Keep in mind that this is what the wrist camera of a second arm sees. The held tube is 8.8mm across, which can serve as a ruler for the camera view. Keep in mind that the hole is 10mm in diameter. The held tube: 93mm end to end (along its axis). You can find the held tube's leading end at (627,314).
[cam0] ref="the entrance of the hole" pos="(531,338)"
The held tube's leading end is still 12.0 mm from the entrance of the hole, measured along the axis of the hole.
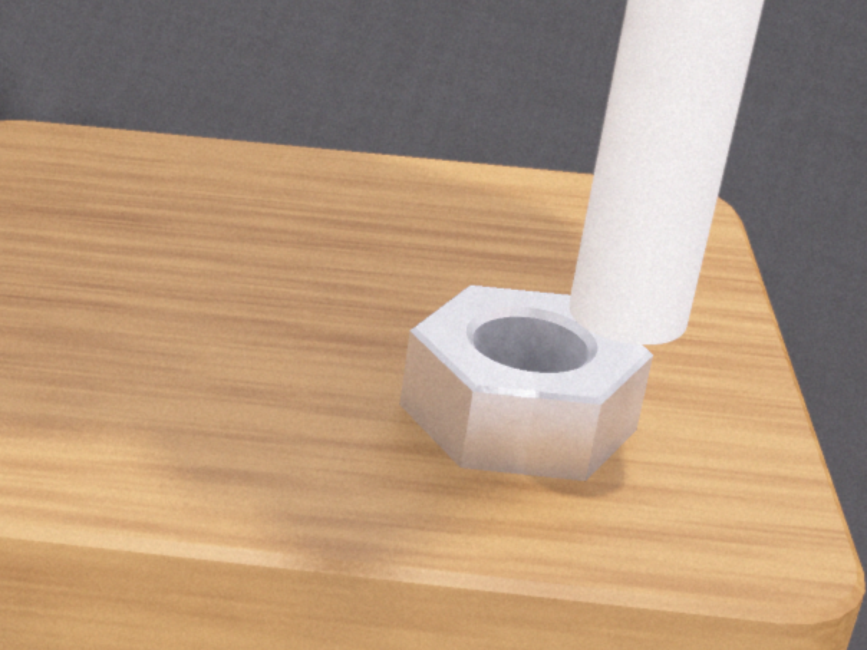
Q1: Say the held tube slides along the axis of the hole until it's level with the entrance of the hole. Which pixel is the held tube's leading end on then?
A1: (600,446)
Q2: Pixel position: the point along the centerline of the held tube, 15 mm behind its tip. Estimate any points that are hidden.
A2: (666,131)
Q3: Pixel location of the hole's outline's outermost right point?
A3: (589,349)
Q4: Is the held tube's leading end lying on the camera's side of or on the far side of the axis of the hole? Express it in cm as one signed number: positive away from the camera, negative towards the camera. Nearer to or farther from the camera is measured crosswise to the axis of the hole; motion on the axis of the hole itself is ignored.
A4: -1.5
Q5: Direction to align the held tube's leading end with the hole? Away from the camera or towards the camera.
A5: Away
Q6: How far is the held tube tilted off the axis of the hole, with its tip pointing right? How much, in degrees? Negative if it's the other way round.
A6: 0
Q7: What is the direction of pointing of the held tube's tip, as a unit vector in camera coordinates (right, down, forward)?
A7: [-0.06, 0.85, 0.52]
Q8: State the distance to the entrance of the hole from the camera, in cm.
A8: 15.8 cm
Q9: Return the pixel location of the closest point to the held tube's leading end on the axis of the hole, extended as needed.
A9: (553,214)
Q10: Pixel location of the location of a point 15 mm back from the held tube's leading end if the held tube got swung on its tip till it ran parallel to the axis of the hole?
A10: (666,131)
